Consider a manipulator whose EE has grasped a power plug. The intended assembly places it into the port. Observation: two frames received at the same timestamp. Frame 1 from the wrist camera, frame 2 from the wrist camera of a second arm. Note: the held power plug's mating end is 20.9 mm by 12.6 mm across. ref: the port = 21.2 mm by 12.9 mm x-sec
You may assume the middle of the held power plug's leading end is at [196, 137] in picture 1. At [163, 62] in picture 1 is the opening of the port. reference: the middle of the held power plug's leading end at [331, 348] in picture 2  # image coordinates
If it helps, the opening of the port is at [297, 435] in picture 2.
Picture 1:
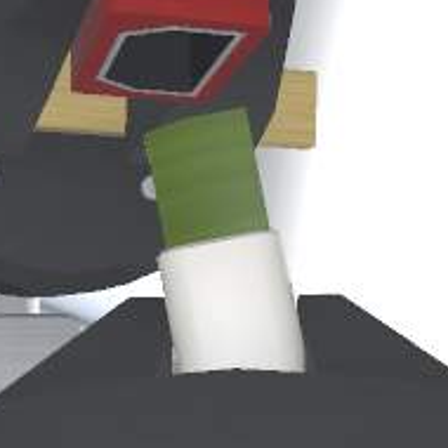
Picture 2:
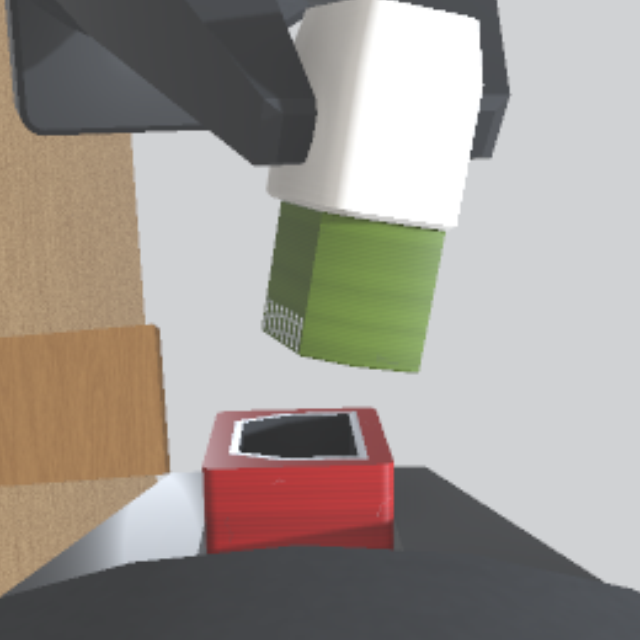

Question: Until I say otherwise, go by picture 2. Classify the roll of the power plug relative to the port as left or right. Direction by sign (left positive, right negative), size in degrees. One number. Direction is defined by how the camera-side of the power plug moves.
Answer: -17

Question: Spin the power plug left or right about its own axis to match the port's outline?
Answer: left

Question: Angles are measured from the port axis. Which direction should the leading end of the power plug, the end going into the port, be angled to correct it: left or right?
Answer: right

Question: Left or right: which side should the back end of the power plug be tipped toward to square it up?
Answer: Left

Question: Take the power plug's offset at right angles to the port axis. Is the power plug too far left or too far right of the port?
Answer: right

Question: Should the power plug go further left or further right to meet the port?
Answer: left

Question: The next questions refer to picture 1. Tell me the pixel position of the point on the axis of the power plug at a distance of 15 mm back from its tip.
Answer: [218, 250]

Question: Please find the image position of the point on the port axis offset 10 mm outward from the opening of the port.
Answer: [164, 137]

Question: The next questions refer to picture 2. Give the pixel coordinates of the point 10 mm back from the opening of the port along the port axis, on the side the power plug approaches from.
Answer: [294, 348]

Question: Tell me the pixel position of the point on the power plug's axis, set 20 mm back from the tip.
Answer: [362, 168]

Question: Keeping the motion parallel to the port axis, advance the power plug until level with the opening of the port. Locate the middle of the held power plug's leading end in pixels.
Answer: [333, 433]

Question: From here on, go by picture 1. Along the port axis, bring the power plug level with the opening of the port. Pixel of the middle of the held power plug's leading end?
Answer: [195, 64]

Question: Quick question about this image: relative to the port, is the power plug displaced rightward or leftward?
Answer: It's displaced rightward.

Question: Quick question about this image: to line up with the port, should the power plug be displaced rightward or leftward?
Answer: It should be displaced leftward.
